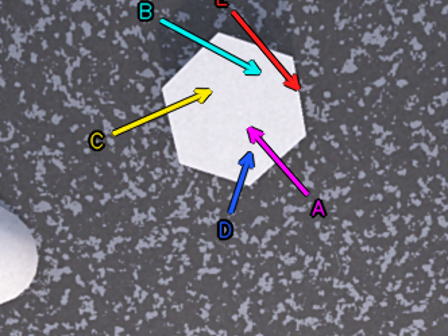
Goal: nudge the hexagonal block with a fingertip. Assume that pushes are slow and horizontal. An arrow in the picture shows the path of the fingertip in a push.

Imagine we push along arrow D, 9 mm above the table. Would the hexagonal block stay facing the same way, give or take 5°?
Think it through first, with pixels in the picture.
The push goes from (230, 211) to (249, 154).
In the picture, it goes mostly up.
The center of mass is at (233, 112).
The push's line passes right of the center of mass.
Pushing up, right of the center of mass, turns it counterclockwise.
Answer: No
